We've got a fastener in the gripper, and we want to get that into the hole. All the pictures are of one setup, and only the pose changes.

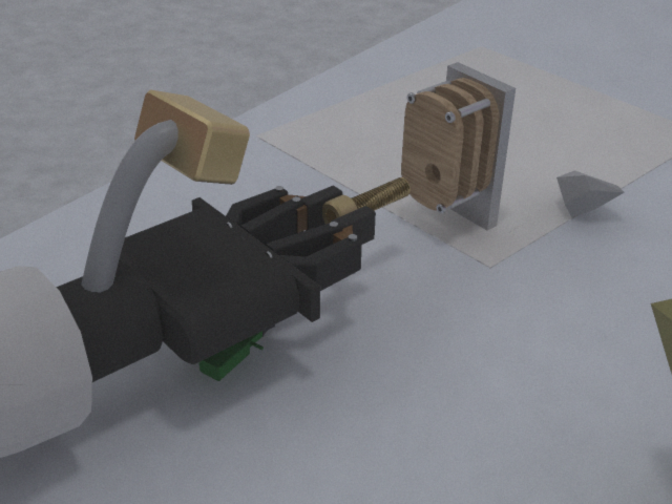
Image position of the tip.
[403, 186]
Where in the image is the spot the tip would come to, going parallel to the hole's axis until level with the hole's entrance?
[432, 173]

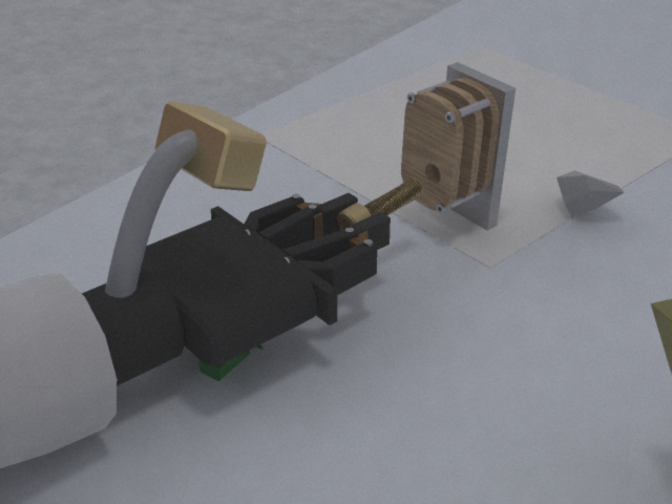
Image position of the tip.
[416, 187]
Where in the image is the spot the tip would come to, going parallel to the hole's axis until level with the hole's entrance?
[431, 180]

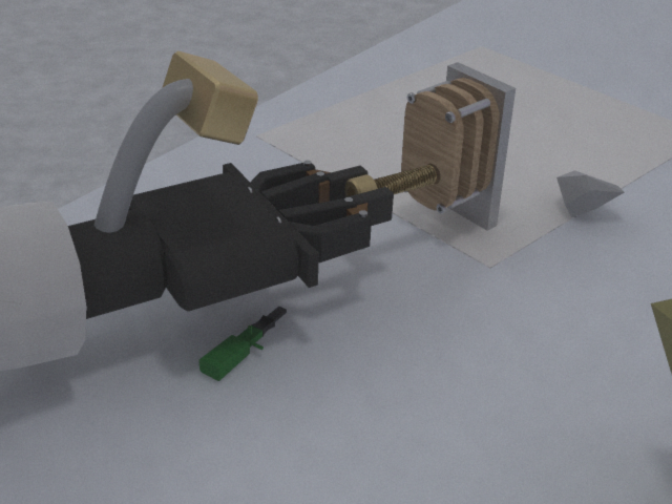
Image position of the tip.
[431, 174]
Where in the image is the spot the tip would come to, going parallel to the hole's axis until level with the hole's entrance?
[432, 173]

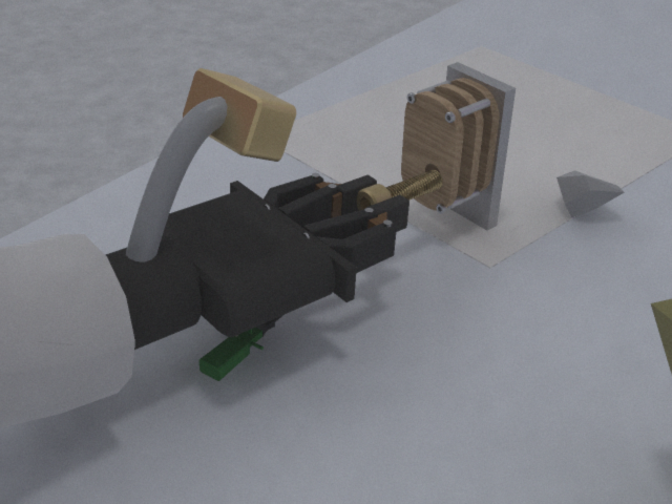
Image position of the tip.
[436, 179]
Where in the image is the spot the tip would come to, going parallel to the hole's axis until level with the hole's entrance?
[436, 179]

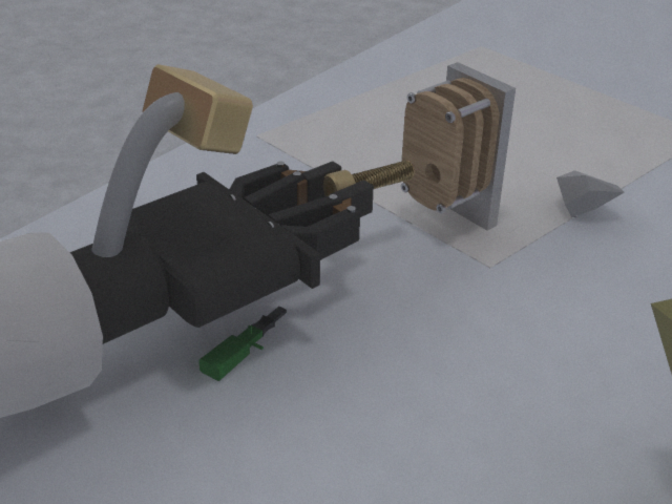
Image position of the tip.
[408, 169]
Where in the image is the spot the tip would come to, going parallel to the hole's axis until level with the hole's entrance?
[418, 165]

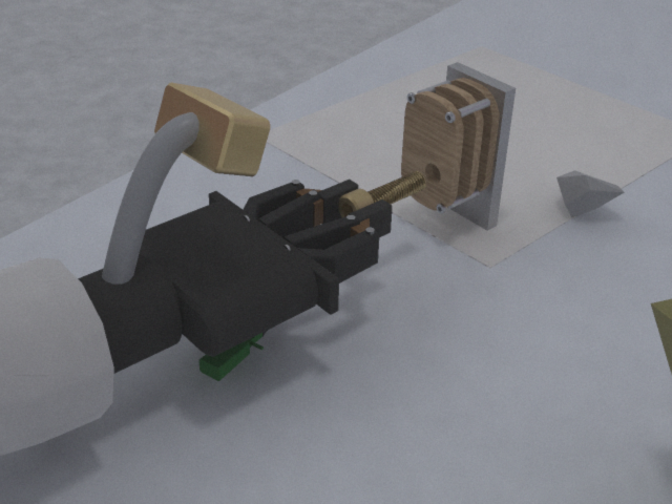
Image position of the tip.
[419, 180]
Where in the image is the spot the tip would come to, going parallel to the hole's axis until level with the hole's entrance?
[437, 172]
